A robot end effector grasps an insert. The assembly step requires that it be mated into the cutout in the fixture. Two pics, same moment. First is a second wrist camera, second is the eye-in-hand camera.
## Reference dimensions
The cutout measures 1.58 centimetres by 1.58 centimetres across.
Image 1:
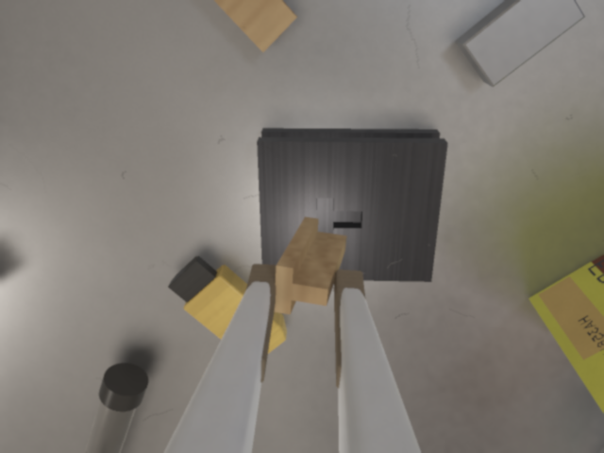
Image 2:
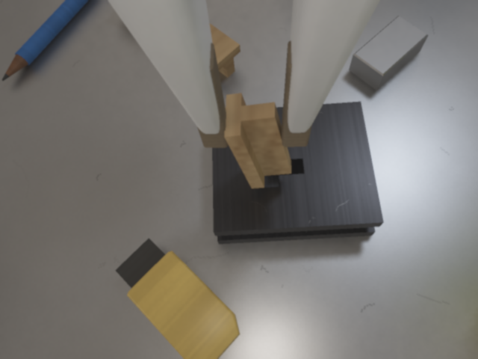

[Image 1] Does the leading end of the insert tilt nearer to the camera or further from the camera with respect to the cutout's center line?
Further

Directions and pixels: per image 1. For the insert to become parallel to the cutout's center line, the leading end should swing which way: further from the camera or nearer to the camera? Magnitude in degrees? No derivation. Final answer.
2.8° nearer

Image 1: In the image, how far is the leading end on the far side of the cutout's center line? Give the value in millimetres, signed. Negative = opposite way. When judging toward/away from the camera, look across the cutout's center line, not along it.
+4

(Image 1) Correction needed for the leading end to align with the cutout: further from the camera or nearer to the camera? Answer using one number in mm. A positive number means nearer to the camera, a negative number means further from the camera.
+4

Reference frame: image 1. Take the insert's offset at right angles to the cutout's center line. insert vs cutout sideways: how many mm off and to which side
5 mm, left

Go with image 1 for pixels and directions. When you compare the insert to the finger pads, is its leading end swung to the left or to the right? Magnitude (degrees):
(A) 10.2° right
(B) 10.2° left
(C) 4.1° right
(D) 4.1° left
A

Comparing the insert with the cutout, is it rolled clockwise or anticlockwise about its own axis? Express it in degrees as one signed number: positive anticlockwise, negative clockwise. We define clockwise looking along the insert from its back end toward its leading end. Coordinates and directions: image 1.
-3.5
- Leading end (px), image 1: (324, 239)
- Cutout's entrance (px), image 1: (339, 219)
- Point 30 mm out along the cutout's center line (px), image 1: (341, 261)
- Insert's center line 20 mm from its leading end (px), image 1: (313, 266)
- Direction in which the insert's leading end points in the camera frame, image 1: [0.21, -0.37, 0.90]
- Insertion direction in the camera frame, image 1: [0.04, -0.42, 0.91]
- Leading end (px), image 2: (271, 168)
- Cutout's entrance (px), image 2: (283, 167)
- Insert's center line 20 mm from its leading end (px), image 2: (260, 141)
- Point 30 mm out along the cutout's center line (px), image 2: (286, 127)
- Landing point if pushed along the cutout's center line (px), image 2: (271, 177)
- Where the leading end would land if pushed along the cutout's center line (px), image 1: (324, 229)

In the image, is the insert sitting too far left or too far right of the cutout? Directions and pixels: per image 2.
Left

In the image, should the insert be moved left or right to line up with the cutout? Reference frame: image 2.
Right

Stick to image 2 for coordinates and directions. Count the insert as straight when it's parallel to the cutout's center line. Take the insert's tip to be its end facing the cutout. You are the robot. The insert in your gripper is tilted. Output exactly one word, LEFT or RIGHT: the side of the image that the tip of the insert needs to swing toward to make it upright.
LEFT

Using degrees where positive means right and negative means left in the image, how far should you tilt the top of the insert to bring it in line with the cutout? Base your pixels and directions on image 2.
10.2°
